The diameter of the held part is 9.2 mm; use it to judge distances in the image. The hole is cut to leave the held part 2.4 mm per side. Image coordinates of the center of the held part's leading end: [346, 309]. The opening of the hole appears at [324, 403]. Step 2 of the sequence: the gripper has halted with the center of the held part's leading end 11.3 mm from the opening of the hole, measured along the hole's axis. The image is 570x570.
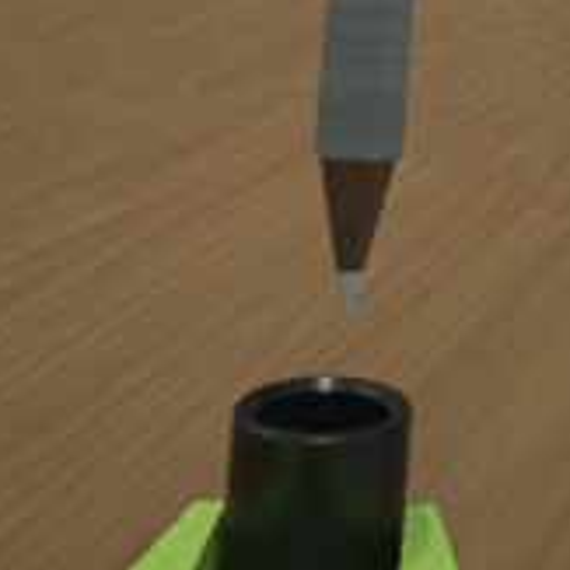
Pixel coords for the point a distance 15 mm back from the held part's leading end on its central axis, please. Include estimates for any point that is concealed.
[358, 153]
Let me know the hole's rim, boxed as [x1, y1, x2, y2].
[256, 381, 391, 429]
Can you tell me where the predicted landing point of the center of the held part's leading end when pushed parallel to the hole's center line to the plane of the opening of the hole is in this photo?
[337, 435]
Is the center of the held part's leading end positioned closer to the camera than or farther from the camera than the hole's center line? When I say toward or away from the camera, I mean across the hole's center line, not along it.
Closer
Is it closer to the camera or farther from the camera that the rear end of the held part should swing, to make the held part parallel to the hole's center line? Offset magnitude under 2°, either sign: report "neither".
neither
